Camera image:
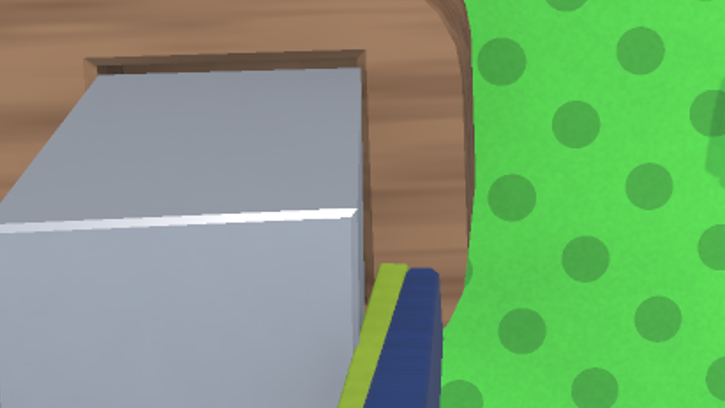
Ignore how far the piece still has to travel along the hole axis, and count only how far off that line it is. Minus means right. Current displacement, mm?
-1 mm
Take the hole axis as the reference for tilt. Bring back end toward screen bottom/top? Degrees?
Toward screen top, 4°
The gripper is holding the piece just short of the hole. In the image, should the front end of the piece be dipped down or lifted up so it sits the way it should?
down
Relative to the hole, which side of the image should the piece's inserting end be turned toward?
Right
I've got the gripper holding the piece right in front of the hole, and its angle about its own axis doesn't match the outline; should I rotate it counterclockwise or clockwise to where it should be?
Rotate it 2° counterclockwise.
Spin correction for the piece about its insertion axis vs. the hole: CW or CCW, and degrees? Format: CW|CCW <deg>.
CCW 2
